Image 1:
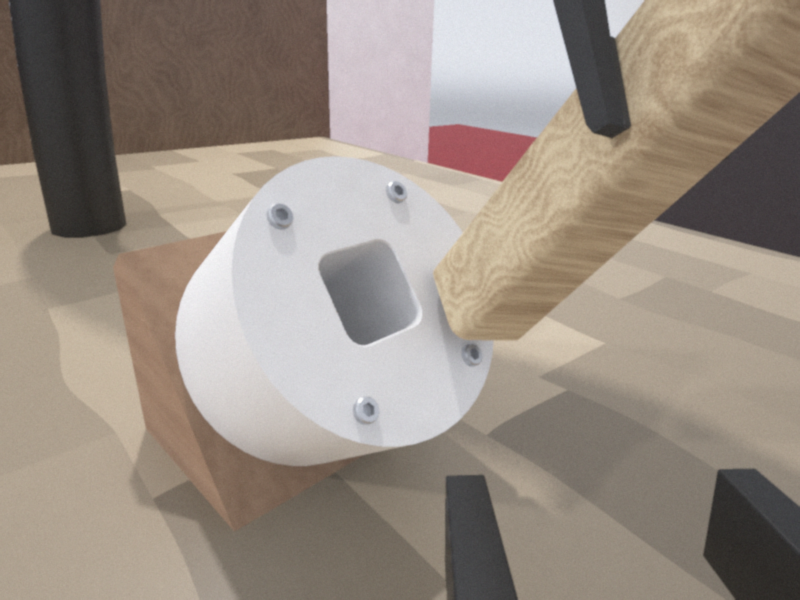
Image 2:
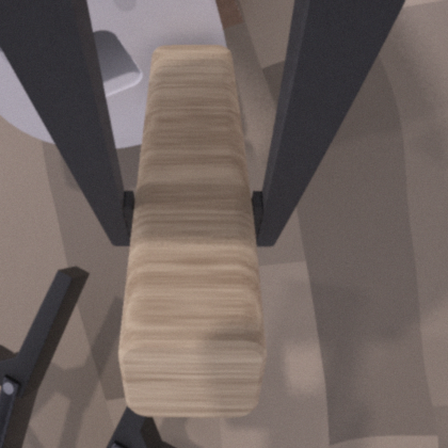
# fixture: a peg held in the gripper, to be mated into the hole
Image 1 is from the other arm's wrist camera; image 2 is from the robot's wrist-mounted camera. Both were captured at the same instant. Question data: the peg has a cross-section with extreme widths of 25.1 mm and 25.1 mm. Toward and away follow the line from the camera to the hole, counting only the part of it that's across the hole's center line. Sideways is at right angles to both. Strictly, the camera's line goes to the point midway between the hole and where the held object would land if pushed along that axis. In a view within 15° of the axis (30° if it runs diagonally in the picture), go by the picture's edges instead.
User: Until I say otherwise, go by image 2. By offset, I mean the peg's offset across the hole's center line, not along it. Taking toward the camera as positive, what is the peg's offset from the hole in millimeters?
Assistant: -3 mm
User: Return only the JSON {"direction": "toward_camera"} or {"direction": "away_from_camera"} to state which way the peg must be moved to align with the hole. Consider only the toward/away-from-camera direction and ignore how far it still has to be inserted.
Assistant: {"direction": "toward_camera"}
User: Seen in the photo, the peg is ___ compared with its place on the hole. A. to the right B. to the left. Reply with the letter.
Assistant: A
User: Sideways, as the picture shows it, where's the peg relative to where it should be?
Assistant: Too far right
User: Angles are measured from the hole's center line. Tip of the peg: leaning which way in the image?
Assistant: Right
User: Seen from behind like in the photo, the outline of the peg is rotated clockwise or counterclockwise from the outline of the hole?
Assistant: clockwise
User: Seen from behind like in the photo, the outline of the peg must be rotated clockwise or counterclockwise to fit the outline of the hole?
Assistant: counterclockwise
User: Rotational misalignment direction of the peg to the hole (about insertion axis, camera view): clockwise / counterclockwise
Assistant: clockwise
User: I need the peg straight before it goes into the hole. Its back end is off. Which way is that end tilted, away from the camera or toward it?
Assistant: Toward the camera.
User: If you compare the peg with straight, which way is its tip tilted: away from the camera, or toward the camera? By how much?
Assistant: Away from the camera, 15 degrees
